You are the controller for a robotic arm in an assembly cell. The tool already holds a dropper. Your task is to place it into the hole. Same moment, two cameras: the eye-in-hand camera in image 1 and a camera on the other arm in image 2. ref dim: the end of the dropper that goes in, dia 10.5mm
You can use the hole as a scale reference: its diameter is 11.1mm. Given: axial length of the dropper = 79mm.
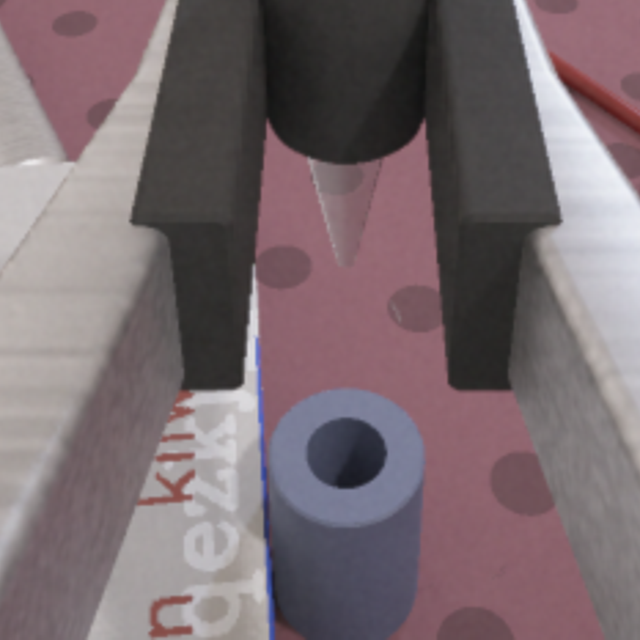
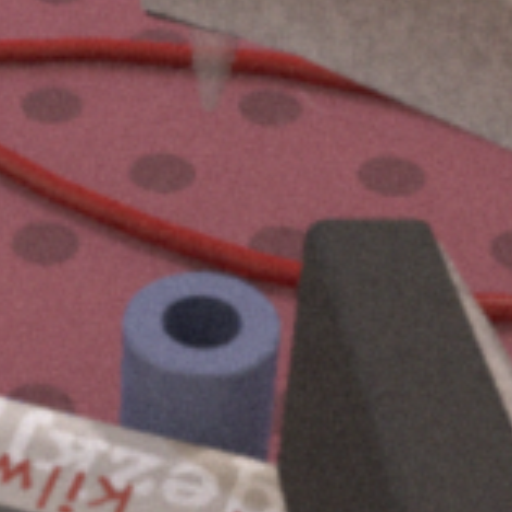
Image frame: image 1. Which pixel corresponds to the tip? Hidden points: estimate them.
(346, 261)

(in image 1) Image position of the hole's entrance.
(346, 452)

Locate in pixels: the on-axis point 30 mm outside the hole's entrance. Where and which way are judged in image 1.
(346, 299)

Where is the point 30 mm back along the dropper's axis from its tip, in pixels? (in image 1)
(345, 60)

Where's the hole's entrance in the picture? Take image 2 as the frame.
(201, 321)

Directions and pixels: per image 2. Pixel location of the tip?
(209, 106)

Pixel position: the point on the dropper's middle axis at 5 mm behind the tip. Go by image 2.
(212, 73)

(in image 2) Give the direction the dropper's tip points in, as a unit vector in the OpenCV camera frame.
[0.04, 0.76, 0.65]

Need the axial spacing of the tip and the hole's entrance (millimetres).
36 mm

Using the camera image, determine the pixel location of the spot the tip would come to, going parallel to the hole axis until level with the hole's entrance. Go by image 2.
(195, 320)

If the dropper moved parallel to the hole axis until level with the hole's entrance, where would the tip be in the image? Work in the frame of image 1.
(346, 447)

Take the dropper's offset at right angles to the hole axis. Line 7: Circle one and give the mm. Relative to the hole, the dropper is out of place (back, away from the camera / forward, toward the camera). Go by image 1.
Back, away from the camera, 1 mm

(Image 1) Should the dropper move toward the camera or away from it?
toward

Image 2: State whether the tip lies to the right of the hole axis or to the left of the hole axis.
left

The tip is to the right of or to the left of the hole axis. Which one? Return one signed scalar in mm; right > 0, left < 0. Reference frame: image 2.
-1
